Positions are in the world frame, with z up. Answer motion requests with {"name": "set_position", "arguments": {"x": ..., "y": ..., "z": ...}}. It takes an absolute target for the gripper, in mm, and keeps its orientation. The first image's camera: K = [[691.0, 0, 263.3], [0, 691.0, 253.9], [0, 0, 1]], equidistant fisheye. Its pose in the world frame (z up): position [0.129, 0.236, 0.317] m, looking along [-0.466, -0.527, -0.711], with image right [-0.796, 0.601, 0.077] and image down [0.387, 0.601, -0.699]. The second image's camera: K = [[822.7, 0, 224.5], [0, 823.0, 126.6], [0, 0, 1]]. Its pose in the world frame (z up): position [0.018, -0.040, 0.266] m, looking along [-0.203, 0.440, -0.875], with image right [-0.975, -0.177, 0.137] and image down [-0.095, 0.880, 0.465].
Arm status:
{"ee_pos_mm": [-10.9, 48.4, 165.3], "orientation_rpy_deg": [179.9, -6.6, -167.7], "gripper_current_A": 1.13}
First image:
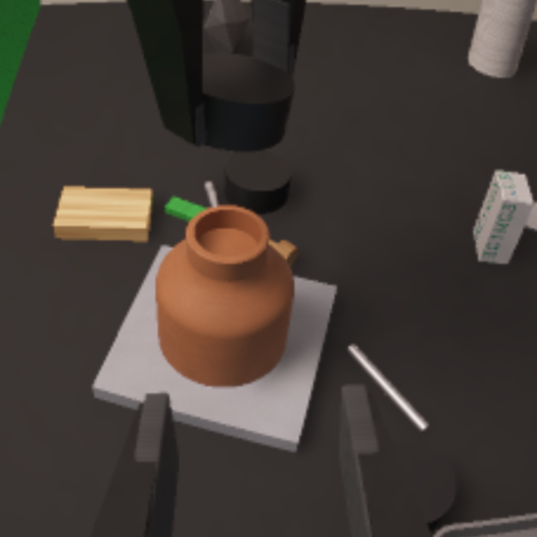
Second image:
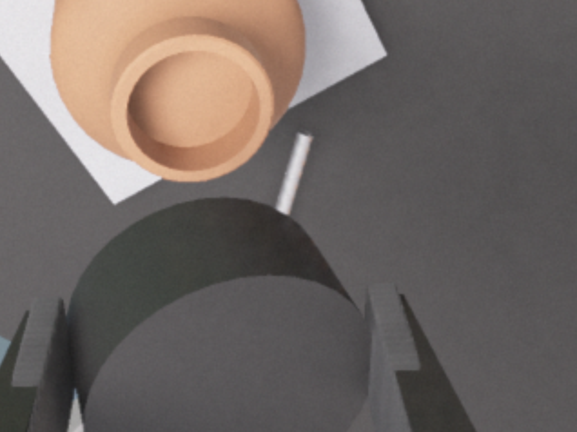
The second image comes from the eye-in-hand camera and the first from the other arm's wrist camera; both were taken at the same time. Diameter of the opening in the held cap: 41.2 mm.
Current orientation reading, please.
[179.9, -6.6, -167.7]
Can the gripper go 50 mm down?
{"name": "set_position", "arguments": {"x": -10.9, "y": 48.4, "z": 115.3}}
